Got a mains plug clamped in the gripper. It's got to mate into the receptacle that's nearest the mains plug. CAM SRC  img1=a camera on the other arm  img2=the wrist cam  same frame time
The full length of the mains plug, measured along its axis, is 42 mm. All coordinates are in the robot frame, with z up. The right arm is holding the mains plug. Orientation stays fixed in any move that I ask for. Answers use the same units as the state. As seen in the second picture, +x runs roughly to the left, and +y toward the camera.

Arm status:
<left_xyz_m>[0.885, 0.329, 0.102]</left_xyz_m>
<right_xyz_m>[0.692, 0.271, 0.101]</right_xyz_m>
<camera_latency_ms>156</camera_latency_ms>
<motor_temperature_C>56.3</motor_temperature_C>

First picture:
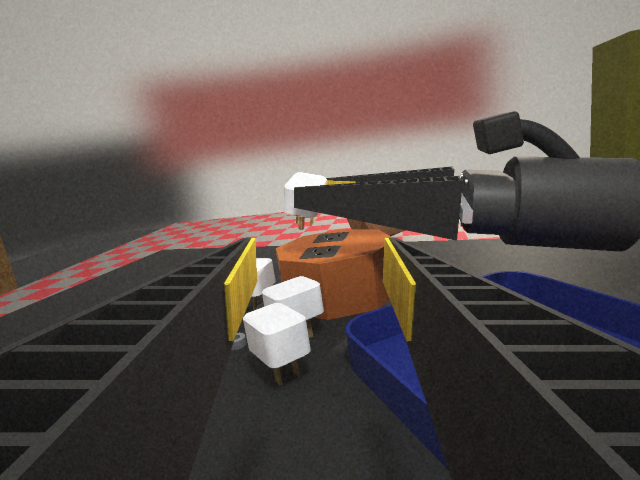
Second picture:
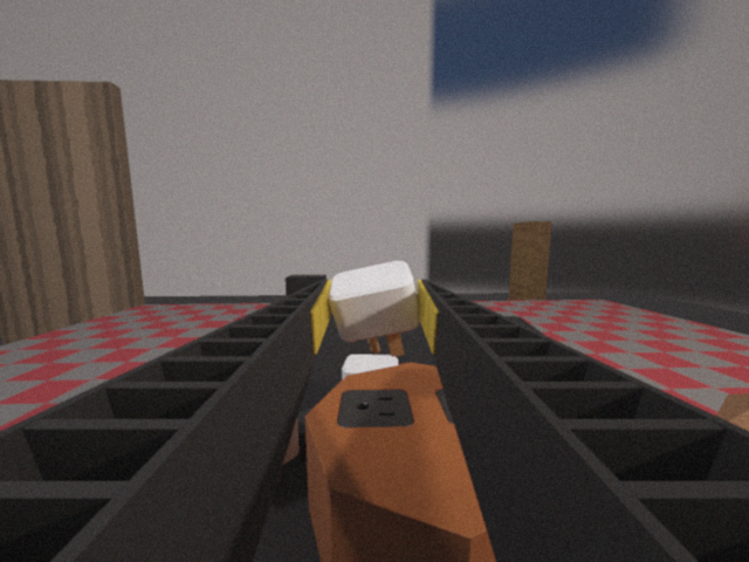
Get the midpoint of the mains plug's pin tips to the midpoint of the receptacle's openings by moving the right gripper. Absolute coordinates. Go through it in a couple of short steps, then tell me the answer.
Now at [0.692, 0.271, 0.101]
Move by [0.007, 0.014, -0.023]
x: 0.692 + 0.007 = 0.699
y: 0.271 + 0.014 = 0.285
z: 0.101 - 0.023 = 0.078
Final answer: [0.699, 0.285, 0.078]
